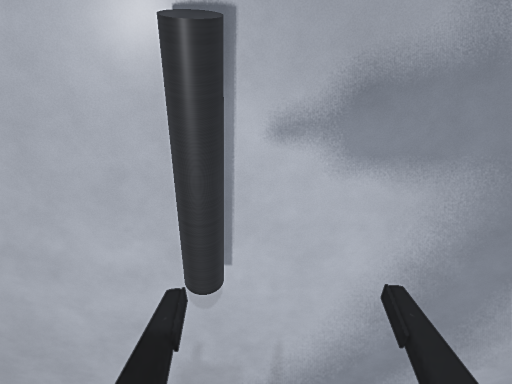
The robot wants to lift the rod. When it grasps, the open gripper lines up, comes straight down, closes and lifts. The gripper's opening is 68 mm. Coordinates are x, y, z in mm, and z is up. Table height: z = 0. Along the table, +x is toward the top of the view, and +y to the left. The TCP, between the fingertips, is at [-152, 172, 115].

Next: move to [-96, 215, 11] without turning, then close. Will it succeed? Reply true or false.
true

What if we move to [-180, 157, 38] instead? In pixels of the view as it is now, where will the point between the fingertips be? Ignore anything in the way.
[296, 216]

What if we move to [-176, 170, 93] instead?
[282, 287]
